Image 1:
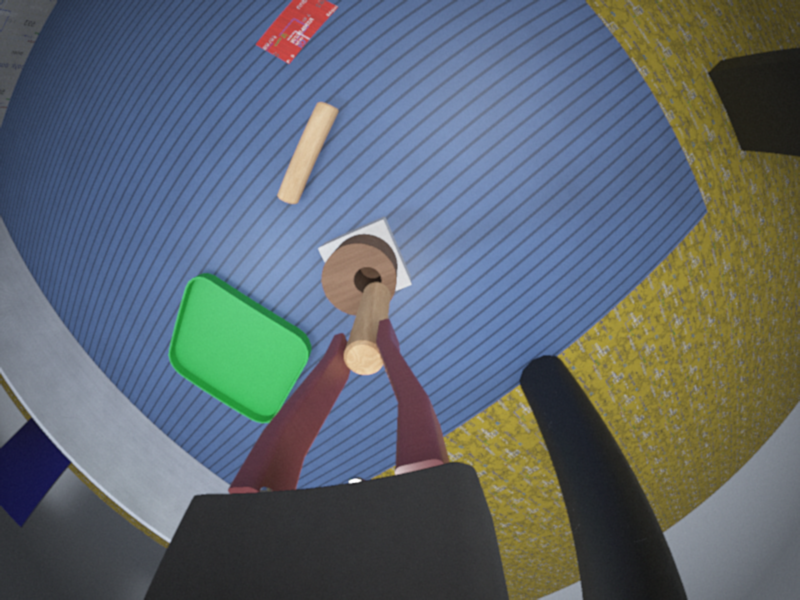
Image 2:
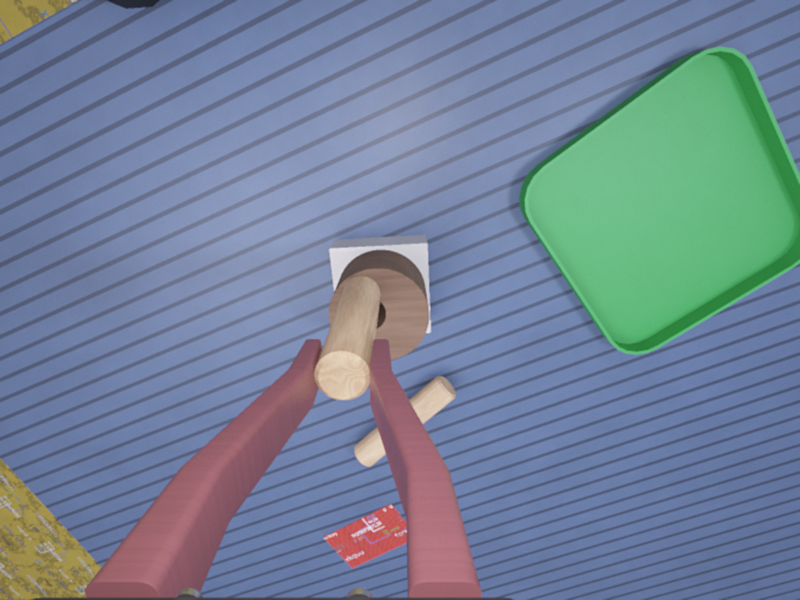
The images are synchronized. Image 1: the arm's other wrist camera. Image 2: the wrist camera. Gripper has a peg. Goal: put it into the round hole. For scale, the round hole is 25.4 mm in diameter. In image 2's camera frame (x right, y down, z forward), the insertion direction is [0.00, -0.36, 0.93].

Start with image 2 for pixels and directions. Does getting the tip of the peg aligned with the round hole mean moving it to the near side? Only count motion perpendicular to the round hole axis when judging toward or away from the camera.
no
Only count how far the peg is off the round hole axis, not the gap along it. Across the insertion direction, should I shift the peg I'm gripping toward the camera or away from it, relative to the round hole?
I should shift it away from the camera.
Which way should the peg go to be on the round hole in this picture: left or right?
right
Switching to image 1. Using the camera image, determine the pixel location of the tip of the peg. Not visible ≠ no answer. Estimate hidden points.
(376, 294)
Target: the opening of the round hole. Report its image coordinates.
(367, 280)
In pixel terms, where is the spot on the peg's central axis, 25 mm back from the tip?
(374, 305)
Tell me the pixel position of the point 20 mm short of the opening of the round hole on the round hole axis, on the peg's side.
(365, 288)
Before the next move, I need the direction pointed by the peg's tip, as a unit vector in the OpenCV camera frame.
[0.00, -0.36, 0.93]
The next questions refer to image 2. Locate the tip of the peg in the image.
(362, 292)
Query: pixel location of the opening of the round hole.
(367, 314)
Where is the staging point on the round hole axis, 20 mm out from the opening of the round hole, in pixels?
(365, 326)
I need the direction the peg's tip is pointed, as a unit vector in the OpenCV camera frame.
[0.00, -0.35, 0.94]
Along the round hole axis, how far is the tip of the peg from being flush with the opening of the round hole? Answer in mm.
0 mm
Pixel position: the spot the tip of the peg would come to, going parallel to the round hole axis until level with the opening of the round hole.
(362, 292)
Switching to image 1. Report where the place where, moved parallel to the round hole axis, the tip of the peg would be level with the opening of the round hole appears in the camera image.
(376, 294)
